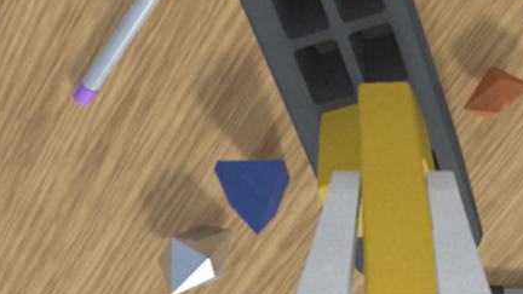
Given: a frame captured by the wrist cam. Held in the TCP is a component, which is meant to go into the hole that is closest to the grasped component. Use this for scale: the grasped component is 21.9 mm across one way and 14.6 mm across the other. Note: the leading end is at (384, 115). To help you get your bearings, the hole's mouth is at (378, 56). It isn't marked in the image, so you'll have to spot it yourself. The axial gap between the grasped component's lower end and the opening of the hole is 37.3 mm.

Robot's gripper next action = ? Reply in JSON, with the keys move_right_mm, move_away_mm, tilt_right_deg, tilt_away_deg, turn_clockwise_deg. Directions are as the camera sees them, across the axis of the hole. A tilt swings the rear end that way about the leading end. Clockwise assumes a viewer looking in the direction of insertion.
{"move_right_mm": 0.0, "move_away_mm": 0.1, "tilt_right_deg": 0, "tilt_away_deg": 0, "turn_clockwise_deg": -17}
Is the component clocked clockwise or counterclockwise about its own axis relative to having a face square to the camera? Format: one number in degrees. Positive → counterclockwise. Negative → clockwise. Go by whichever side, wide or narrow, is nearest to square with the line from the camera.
-4
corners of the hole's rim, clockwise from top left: (346, 34), (390, 21), (409, 77), (367, 90)
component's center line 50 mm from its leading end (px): (395, 235)
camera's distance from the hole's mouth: 23.6 cm
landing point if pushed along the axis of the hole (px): (378, 56)
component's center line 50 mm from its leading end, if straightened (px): (395, 235)
